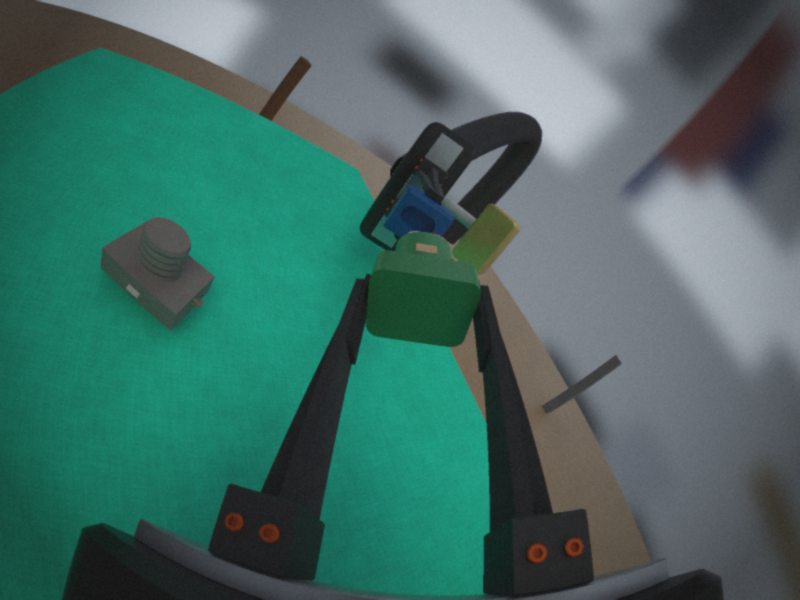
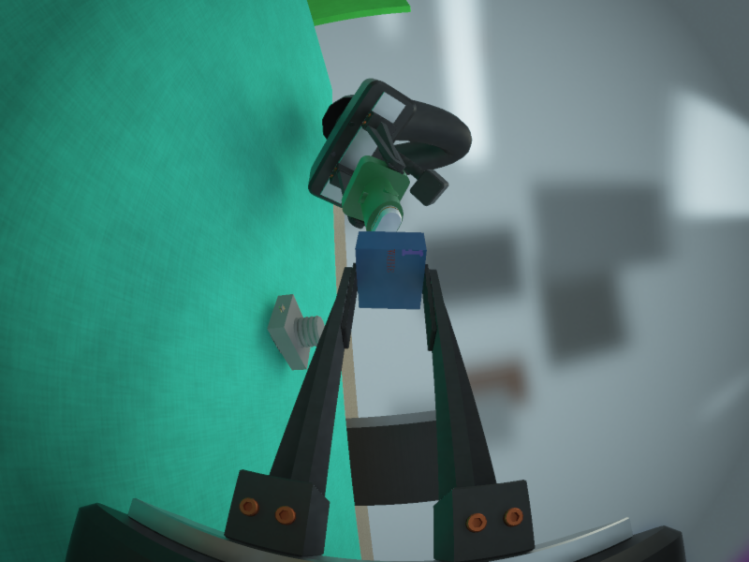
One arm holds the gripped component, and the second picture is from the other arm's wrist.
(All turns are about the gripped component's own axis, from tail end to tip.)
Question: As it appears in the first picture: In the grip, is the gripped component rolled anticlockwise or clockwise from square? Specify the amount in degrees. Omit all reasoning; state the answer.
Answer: 6.9° clockwise
